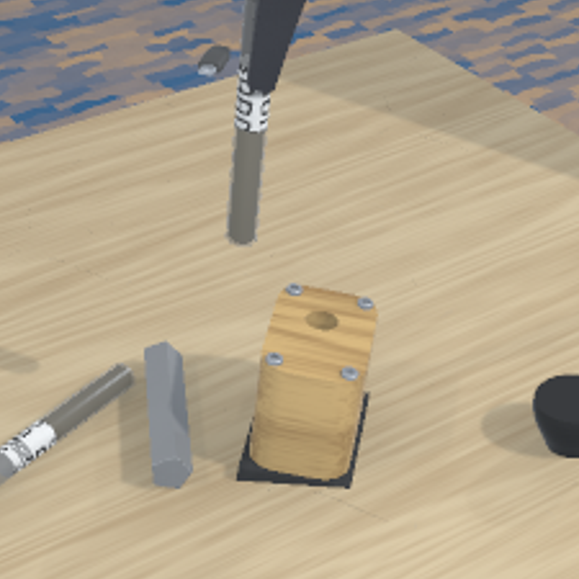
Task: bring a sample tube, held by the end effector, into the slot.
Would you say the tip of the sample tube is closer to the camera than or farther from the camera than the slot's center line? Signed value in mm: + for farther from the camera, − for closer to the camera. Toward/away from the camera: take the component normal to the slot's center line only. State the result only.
-7
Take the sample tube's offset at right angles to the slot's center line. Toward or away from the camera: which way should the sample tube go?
Away from the camera
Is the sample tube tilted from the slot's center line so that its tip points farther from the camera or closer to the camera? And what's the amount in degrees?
0°
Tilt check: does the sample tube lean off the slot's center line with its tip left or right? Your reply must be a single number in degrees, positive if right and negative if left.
1
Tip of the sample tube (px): (241, 239)
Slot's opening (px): (322, 320)
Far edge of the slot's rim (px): (323, 311)
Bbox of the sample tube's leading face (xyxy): [226, 232, 255, 247]
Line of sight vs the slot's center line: 55°
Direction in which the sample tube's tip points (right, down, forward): [-0.18, 0.76, 0.62]
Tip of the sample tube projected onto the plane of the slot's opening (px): (232, 318)
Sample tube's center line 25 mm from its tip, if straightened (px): (247, 179)
